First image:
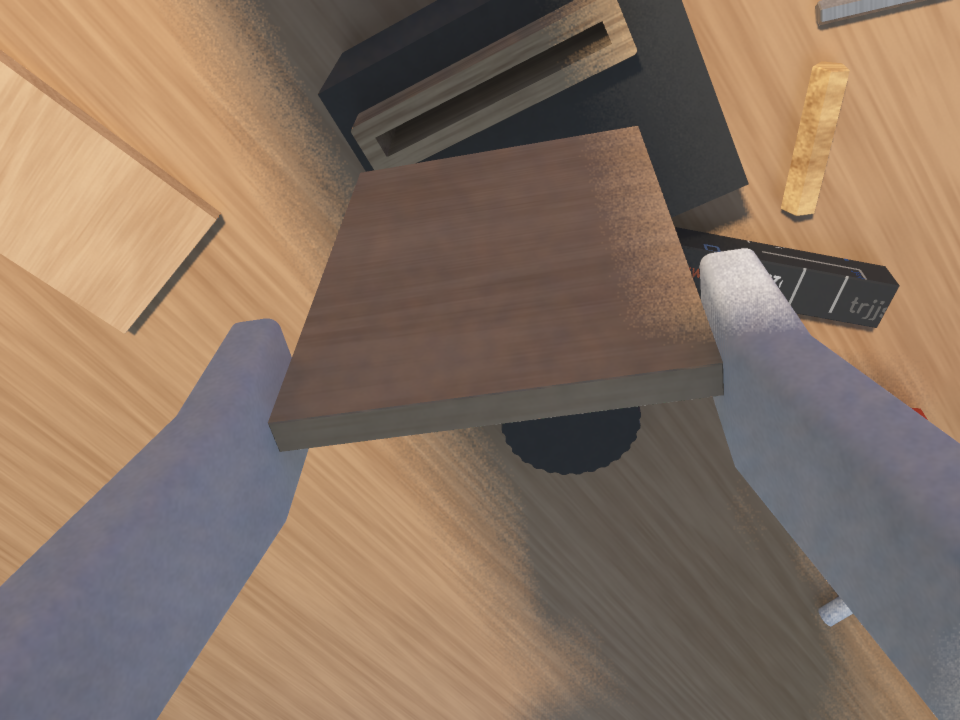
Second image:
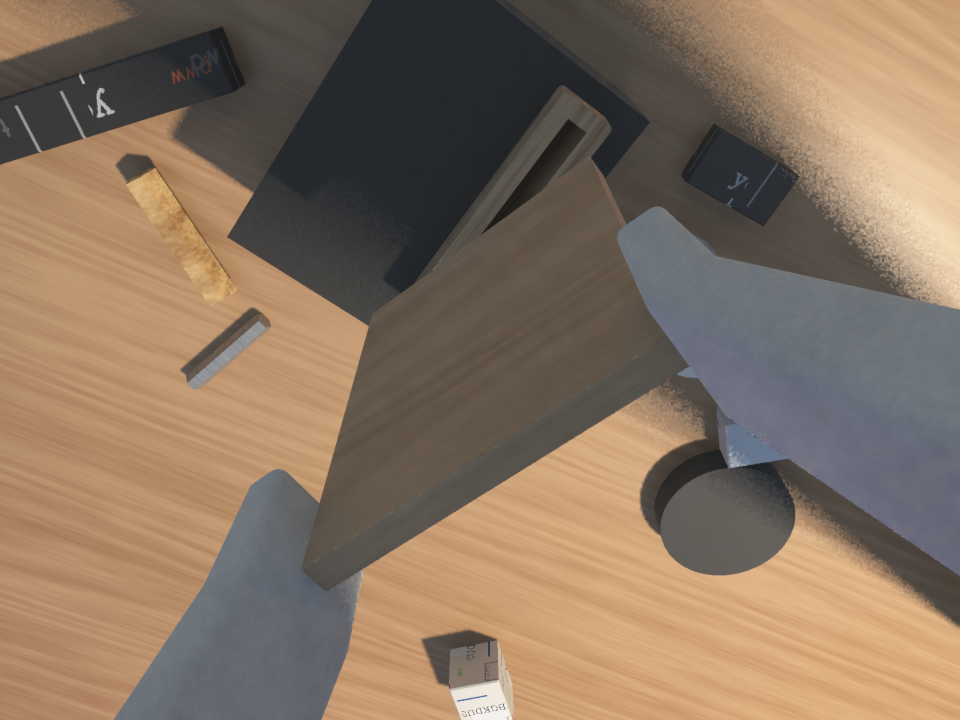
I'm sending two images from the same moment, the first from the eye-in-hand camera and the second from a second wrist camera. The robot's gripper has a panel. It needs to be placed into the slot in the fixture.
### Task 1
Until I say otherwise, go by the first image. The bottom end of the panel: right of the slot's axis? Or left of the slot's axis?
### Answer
Right
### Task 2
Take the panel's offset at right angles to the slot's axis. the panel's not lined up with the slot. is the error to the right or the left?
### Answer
to the right
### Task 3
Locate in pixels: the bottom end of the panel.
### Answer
[498, 160]
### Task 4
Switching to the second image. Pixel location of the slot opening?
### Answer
[502, 224]
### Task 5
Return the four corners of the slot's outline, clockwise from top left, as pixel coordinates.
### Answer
[568, 118], [586, 132], [443, 319], [425, 307]
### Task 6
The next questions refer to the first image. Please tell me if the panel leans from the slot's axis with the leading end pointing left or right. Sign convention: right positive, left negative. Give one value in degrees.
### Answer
0
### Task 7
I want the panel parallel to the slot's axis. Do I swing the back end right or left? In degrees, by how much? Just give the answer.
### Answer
0°
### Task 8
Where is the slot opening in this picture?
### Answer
[489, 92]
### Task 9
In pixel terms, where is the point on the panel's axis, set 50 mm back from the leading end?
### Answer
[495, 262]
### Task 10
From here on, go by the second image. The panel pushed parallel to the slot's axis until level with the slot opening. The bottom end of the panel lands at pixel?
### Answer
[482, 209]
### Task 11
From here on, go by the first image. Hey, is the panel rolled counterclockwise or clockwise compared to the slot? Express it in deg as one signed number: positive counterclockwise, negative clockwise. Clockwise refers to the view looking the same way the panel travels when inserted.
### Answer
-17
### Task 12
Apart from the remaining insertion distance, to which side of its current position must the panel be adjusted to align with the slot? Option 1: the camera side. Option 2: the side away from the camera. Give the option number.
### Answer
1
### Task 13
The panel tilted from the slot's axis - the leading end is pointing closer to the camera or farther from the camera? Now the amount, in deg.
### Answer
0°
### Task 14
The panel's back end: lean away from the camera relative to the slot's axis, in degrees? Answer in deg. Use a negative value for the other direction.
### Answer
0
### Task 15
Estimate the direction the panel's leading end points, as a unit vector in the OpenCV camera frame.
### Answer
[0.03, -0.57, 0.82]
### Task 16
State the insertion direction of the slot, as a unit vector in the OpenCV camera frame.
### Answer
[0.03, -0.57, 0.82]
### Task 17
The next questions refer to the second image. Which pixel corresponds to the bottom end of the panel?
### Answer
[483, 247]
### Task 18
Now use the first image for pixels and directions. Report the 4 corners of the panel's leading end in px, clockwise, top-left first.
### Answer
[360, 172], [637, 125], [639, 149], [366, 194]
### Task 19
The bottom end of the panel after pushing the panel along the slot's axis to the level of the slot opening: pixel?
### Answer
[500, 116]
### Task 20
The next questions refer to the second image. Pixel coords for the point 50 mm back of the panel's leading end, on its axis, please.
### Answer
[483, 337]
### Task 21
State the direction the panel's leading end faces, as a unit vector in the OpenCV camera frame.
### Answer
[0.00, -0.46, 0.89]
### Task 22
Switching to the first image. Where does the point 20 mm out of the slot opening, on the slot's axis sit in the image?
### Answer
[487, 118]
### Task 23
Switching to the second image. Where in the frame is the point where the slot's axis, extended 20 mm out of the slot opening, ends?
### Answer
[504, 249]
